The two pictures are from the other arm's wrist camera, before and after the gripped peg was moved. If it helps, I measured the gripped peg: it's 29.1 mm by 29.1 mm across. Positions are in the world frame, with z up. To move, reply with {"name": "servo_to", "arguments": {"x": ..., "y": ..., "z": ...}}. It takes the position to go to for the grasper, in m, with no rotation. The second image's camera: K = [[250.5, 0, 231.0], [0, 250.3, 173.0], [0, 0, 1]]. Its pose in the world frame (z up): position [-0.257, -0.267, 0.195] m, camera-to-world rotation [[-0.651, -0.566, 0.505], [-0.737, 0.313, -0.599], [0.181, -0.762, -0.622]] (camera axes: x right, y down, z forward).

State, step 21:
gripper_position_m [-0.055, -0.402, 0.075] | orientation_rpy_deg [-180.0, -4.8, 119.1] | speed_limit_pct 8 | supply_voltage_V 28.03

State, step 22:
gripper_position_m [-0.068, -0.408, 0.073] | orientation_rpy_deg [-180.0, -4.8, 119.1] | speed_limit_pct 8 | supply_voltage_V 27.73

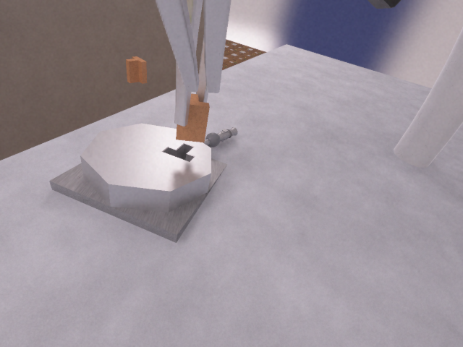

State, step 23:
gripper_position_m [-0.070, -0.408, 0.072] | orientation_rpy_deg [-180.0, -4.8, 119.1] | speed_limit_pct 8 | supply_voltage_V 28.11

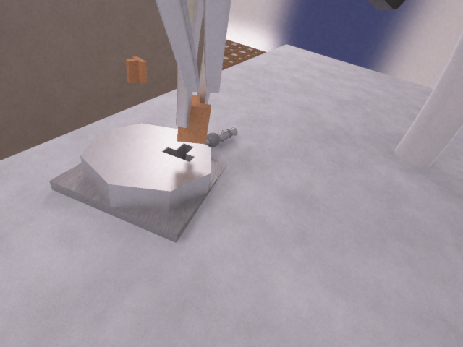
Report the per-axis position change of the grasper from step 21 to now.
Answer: [-0.015, -0.006, -0.003]
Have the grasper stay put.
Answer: {"name": "servo_to", "arguments": {"x": -0.070, "y": -0.408, "z": 0.072}}
